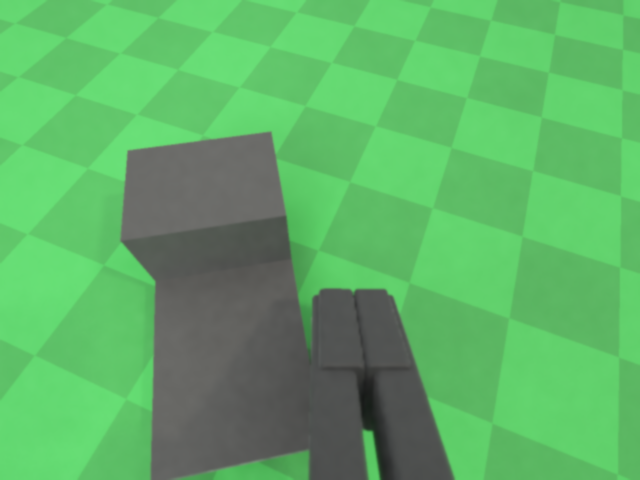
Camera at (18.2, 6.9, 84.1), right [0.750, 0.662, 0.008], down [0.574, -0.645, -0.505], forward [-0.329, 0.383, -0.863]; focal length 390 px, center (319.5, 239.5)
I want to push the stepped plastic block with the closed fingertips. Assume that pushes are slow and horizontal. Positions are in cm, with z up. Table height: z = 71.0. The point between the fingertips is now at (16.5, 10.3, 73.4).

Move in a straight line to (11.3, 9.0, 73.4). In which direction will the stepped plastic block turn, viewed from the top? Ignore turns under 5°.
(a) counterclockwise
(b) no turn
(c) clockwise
b

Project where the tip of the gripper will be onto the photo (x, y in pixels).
(198, 241)

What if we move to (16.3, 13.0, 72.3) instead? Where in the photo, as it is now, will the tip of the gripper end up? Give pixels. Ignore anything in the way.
(395, 266)

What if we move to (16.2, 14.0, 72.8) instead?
(411, 238)

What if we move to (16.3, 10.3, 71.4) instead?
(343, 334)
